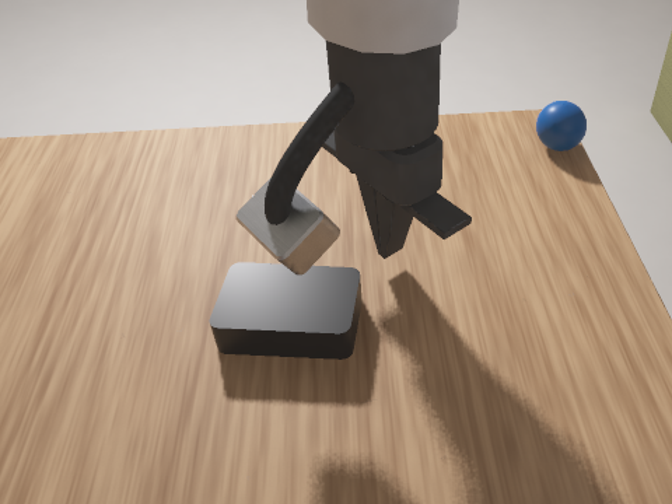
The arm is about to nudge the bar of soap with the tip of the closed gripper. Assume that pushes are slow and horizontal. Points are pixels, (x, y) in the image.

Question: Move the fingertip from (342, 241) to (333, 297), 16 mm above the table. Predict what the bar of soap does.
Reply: It slides, and turns clockwise by about 25° (seen from above).
